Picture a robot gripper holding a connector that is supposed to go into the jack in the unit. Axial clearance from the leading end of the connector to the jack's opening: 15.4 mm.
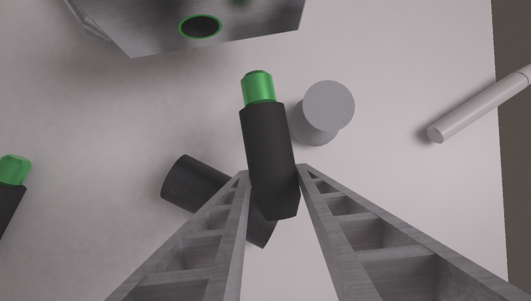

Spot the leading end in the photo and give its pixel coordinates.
(255, 74)
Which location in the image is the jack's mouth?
(200, 27)
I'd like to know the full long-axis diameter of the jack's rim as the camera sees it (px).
39 px
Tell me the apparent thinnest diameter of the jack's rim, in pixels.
22 px
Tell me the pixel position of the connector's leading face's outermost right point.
(266, 73)
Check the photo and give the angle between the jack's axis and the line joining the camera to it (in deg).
58.9 deg
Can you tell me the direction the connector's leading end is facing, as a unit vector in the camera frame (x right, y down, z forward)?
[-0.17, -0.98, 0.12]
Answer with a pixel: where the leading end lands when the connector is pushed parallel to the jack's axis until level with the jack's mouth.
(248, 38)
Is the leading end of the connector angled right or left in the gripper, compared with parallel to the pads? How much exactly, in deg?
Left, 3.6 deg
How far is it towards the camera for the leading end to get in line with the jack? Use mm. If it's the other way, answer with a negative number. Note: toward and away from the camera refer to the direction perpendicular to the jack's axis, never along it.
13
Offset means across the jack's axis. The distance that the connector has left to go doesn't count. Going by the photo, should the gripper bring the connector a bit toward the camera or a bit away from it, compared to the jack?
A bit toward the camera, 13 mm.
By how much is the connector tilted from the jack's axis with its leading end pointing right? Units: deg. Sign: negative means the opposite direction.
0.9
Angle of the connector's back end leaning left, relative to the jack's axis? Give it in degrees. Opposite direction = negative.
0.9
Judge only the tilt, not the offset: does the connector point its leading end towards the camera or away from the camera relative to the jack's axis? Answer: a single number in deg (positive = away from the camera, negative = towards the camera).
0.2
